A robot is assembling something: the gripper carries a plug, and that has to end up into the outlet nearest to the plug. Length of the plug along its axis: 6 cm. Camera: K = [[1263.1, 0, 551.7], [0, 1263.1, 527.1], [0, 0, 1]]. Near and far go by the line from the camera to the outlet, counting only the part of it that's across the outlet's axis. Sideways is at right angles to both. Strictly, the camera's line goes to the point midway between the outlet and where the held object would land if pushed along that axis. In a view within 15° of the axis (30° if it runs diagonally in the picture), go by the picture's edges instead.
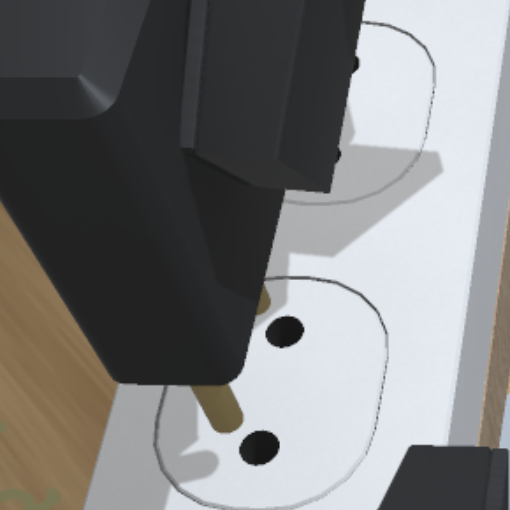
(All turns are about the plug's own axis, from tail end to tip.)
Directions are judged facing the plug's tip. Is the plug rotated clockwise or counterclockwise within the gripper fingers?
clockwise
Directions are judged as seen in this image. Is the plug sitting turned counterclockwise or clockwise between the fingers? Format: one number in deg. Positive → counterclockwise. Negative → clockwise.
+6
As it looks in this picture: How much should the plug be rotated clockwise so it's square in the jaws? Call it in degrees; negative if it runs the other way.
+6
